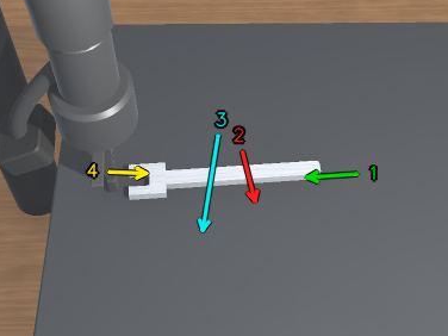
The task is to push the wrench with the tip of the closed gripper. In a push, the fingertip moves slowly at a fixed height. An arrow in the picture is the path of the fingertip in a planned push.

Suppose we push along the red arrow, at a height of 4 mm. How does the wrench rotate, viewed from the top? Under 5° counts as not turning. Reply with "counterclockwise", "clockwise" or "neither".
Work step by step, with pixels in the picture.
The push goes from (242, 151) to (255, 201).
In the picture, it goes mostly down.
The center of mass is at (216, 176).
The push's line passes right of the center of mass.
Pushing down, right of the center of mass, turns it clockwise.
Answer: clockwise
